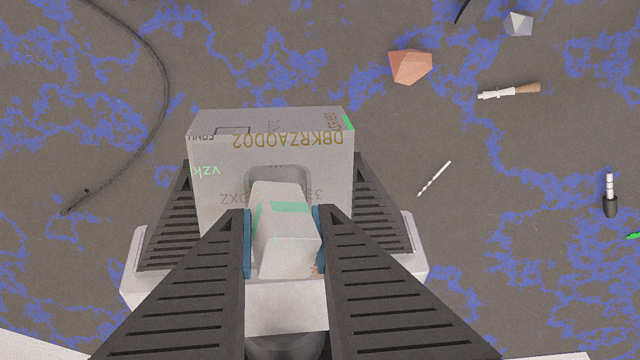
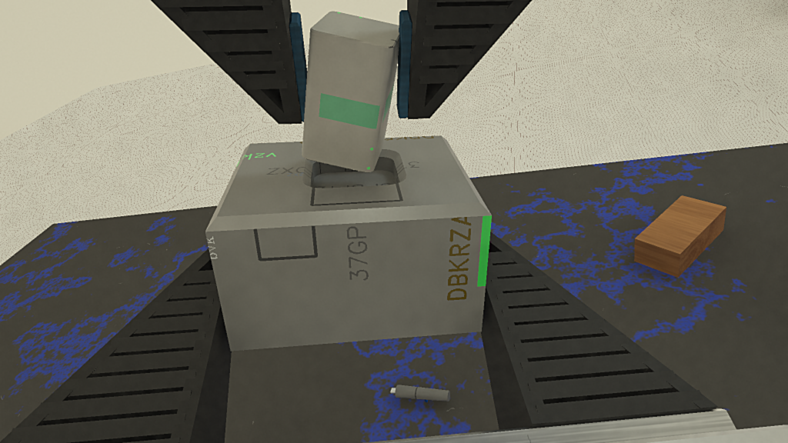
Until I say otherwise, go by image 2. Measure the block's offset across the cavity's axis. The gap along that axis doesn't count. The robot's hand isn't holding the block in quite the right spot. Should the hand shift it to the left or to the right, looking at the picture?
It should shift it to the right.
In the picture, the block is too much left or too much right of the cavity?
Too much left
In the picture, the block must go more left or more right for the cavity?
More right
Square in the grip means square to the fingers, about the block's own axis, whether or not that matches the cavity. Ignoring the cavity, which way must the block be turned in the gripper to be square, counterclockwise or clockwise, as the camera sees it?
It must be turned counterclockwise in the gripper.
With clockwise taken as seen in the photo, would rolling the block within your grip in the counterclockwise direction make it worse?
No
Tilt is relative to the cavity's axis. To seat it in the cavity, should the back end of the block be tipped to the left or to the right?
left
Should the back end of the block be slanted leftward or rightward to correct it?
It should be slanted leftward.
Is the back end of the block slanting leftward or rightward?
It slants rightward.
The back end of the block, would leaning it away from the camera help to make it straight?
Yes
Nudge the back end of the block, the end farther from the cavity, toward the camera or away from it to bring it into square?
Away from it
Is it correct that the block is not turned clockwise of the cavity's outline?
No
